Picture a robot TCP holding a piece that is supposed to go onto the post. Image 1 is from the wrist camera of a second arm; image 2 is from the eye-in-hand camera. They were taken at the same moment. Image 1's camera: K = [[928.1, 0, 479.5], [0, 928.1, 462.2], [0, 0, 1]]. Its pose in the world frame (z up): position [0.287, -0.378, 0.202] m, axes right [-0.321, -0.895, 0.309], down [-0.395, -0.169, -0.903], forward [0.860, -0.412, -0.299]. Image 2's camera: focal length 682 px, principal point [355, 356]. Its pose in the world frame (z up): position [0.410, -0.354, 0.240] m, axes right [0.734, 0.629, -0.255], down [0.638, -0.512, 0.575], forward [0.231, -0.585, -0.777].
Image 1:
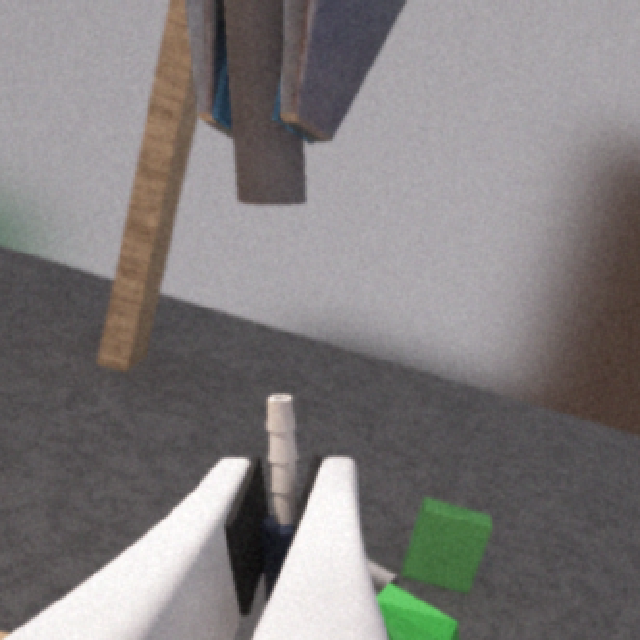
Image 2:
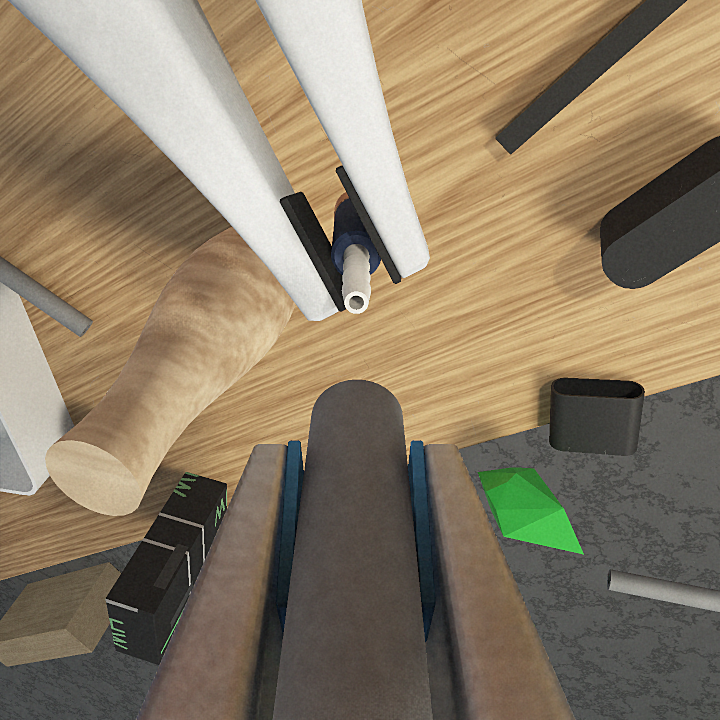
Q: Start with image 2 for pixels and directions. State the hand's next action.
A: Move the piece 1.1 mm closer to the camera. Then guide it straight on.
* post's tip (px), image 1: [279, 398]
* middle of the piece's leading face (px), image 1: [272, 202]
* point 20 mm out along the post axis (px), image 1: [271, 271]
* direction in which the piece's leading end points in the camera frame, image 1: [-0.02, 0.94, 0.34]
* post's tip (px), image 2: [356, 302]
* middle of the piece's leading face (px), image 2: [357, 418]
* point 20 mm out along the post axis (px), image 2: [356, 366]
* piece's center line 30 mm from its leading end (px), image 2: [353, 646]
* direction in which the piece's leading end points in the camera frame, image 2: [0.01, -0.45, 0.89]
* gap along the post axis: 30.0 mm
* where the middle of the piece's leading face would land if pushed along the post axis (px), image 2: [356, 309]
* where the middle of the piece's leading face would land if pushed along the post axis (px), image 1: [284, 396]
